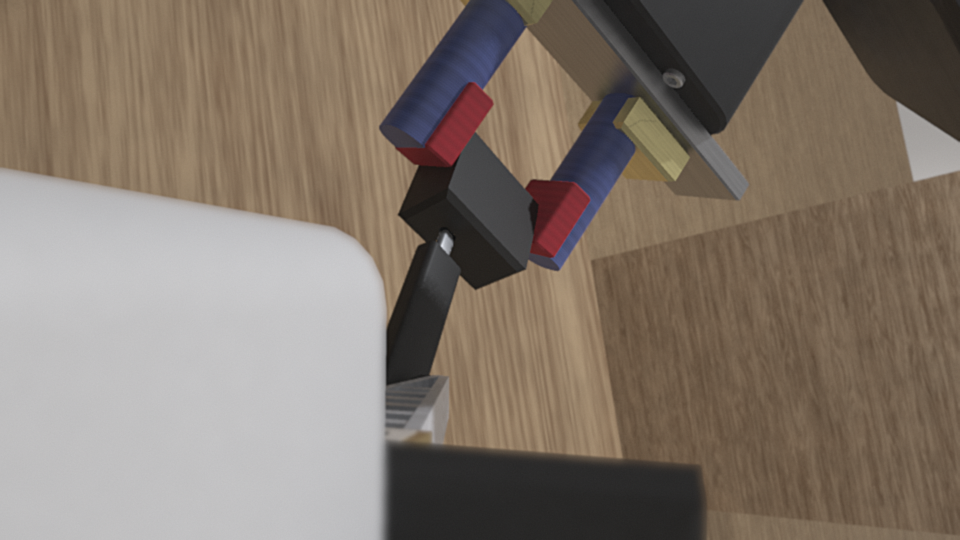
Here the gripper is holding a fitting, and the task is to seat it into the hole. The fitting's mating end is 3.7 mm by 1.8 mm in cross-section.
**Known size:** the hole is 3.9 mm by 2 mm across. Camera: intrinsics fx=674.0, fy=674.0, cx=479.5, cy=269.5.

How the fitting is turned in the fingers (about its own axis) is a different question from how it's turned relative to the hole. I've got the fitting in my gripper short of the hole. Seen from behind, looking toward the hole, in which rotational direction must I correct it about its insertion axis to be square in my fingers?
Clockwise
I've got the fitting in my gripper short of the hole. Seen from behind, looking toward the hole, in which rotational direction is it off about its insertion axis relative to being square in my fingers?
Counter-clockwise
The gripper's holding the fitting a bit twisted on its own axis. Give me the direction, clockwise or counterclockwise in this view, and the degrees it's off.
Counterclockwise, 23°
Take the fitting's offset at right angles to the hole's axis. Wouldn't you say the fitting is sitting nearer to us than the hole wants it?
Yes
